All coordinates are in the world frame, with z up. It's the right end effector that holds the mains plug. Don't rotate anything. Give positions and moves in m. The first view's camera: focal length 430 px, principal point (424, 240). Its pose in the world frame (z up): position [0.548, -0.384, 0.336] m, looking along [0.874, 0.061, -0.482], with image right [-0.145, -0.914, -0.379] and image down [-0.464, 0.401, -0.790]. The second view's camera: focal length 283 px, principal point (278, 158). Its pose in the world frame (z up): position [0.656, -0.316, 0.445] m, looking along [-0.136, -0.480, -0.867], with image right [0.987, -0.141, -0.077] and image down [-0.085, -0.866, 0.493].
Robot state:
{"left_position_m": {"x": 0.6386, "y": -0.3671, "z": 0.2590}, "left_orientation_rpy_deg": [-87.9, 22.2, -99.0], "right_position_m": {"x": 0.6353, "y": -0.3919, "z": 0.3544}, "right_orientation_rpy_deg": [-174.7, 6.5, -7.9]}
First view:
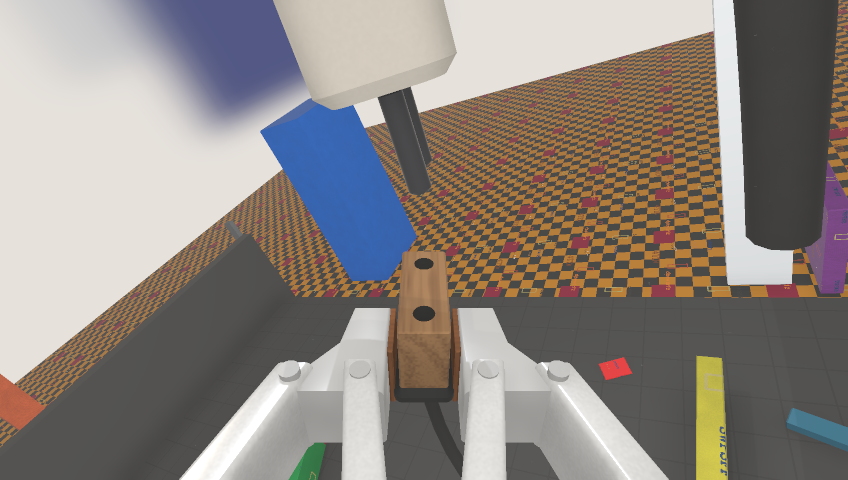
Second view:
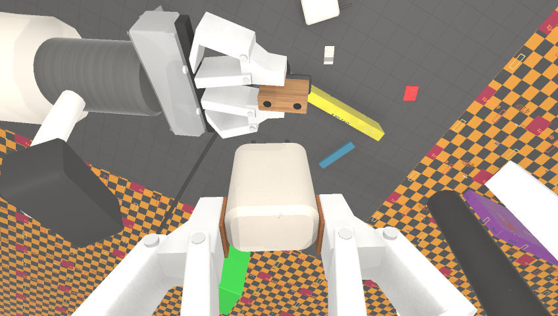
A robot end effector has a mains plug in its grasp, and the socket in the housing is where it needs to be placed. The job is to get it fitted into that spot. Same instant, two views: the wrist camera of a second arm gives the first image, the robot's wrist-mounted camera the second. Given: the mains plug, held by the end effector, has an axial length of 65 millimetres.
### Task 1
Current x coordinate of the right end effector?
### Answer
0.6353
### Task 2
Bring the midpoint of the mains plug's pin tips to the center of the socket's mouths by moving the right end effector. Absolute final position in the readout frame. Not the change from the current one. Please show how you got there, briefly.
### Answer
Now at {"x": 0.6353, "y": -0.3919, "z": 0.3544}
Move by {"x": 0.0062, "y": 0.0108, "z": -0.0293}
x: 0.6353 + 0.0062 = 0.6415
y: -0.3919 + 0.0108 = -0.3811
z: 0.3544 - 0.0293 = 0.3251
Answer: {"x": 0.6415, "y": -0.3811, "z": 0.3251}
